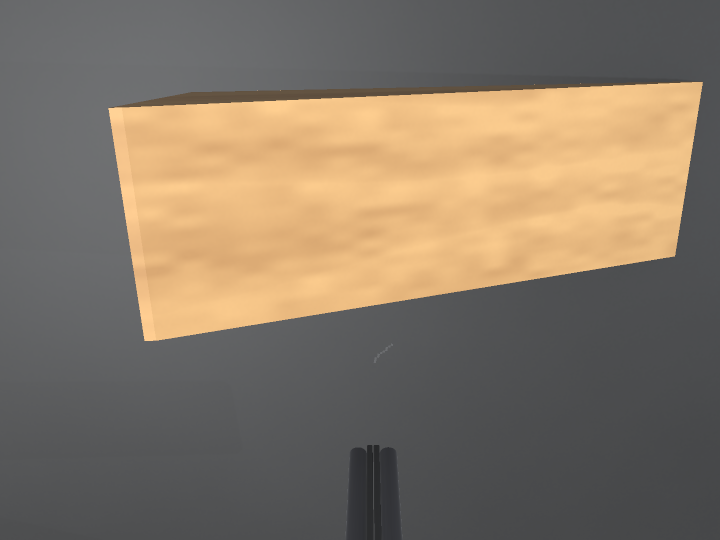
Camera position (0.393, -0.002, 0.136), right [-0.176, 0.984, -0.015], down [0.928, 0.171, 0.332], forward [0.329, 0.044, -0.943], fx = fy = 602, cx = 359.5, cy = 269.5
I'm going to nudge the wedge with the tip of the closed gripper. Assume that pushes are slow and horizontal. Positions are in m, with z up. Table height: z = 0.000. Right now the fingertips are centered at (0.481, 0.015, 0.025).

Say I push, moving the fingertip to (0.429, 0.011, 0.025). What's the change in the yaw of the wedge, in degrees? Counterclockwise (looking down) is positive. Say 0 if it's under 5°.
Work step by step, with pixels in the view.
The push goes from (373, 483) to (401, 262).
In the view, it goes mostly up.
The center of mass is at (369, 190). Projected to the push's height, it's at (369, 201).
The push's line passes right of the center of mass.
Pushing up, right of the center of mass, turns it counterclockwise.
Answer: 9

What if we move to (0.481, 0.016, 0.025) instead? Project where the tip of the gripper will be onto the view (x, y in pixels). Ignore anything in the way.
(375, 483)
